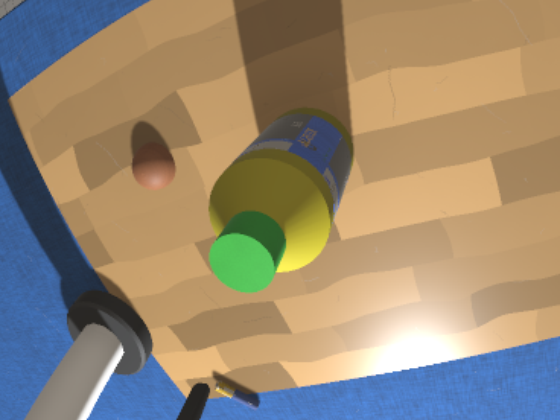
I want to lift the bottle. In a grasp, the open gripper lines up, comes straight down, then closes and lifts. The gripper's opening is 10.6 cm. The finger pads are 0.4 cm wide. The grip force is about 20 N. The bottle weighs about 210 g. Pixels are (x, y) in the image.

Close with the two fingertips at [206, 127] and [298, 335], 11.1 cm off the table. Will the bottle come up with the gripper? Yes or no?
Yes
